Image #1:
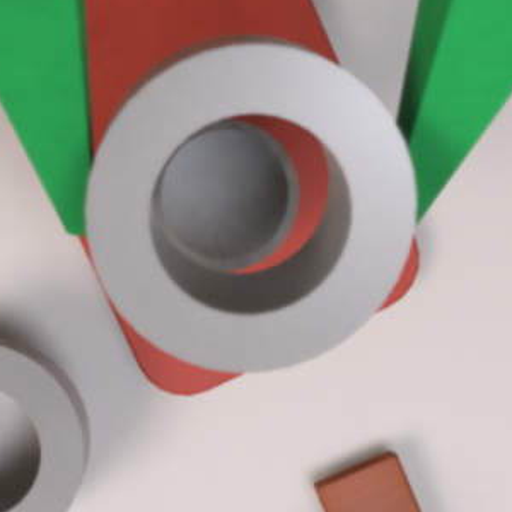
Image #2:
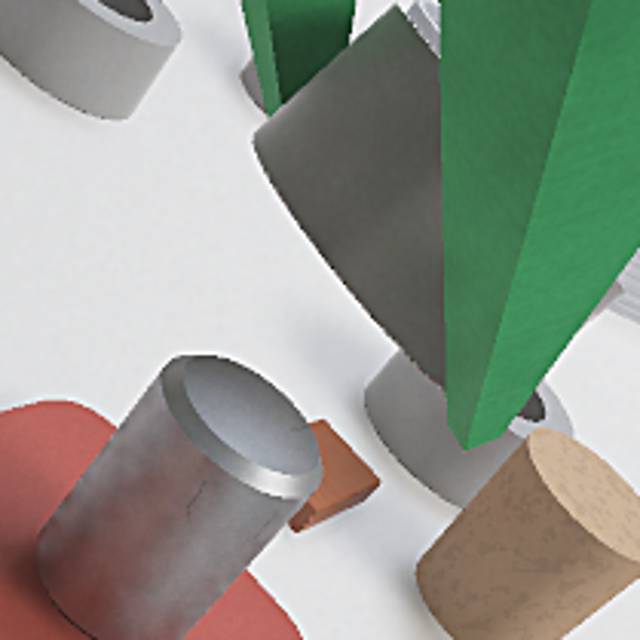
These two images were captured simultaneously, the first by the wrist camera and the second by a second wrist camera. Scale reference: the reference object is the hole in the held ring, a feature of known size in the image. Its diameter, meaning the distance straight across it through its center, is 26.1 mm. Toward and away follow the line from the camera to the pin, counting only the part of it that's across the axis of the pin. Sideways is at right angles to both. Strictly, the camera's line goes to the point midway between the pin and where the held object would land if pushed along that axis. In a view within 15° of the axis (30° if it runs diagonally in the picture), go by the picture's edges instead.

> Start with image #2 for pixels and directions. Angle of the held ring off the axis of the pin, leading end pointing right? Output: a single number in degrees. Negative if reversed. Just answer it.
-10
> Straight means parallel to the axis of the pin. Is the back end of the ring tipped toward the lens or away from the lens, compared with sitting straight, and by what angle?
Away from the lens, 12°
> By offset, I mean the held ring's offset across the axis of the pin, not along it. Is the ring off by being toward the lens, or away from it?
Away from the lens, 1.1 mm.
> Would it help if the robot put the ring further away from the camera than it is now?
No
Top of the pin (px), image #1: (224, 195)
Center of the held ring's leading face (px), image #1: (239, 186)
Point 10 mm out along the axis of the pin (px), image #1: (228, 189)
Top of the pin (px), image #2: (252, 413)
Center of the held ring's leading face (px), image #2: (368, 272)
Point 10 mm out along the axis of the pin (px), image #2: (298, 358)
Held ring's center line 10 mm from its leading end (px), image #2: (433, 217)
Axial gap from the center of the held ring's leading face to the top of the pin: 24.0 mm
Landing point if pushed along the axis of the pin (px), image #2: (254, 410)
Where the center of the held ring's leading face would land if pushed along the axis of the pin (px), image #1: (229, 200)
